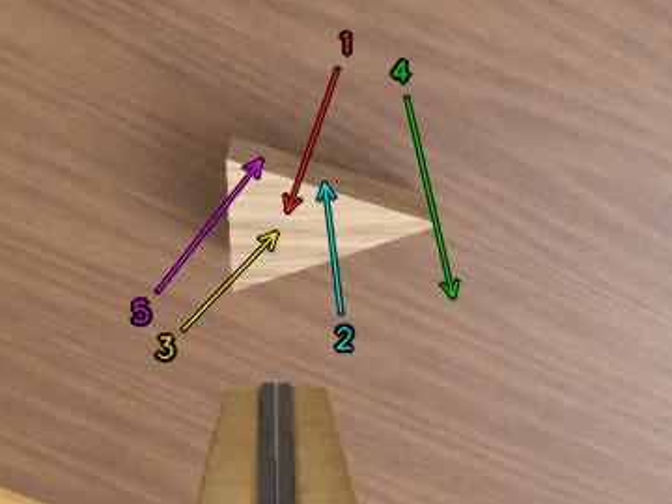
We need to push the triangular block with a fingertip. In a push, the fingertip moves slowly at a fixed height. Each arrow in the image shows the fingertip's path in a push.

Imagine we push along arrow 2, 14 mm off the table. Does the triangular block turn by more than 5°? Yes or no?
Yes
